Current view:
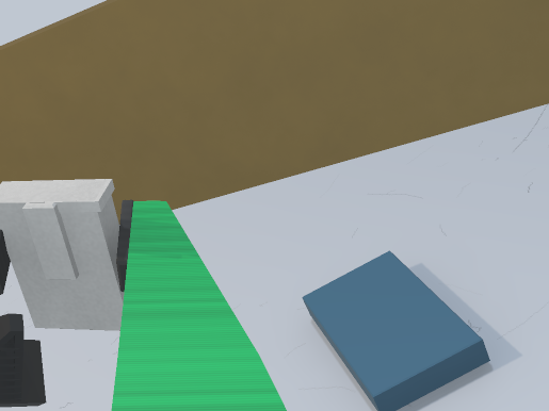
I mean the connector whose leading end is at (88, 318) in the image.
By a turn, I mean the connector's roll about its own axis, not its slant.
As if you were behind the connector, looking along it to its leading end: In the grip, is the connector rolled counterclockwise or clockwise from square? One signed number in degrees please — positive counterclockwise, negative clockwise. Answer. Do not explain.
-13
